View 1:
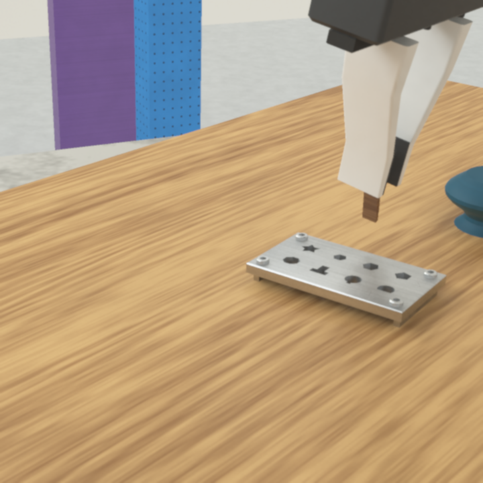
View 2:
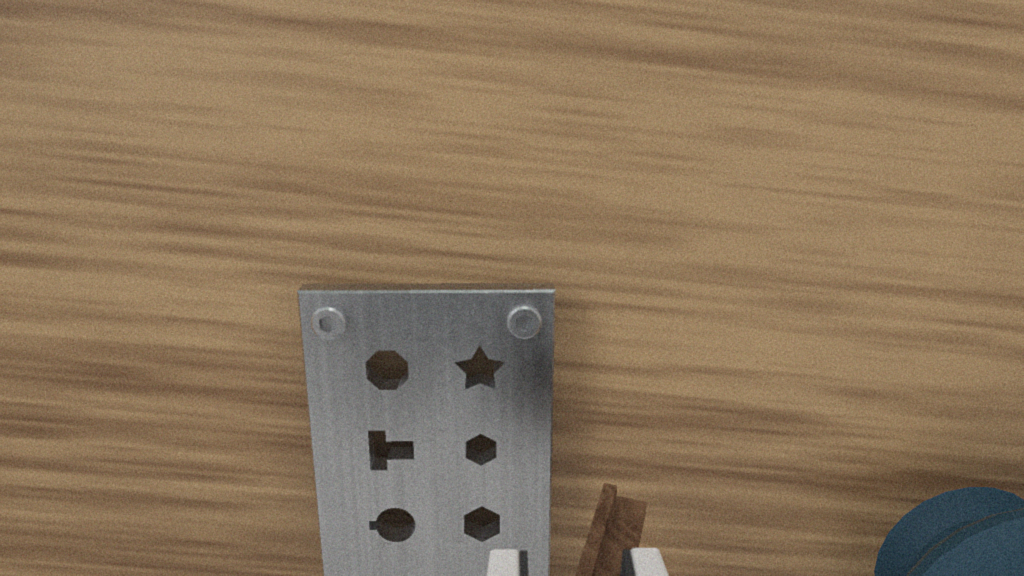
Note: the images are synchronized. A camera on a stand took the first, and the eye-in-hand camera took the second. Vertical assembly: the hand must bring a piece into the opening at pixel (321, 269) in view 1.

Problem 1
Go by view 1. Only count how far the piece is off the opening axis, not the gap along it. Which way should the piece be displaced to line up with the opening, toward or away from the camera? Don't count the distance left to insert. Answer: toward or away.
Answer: toward
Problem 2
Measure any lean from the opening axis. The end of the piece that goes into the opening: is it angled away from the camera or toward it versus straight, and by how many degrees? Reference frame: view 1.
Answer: Away from the camera, 21°
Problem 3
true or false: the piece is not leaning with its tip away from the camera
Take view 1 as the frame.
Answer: false
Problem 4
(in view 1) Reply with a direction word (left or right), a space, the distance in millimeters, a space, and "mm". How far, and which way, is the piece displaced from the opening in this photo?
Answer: right 21.6 mm
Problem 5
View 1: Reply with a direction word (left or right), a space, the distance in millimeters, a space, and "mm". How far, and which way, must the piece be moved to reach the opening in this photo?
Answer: left 21.6 mm
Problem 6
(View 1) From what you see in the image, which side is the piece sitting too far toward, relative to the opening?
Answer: The right
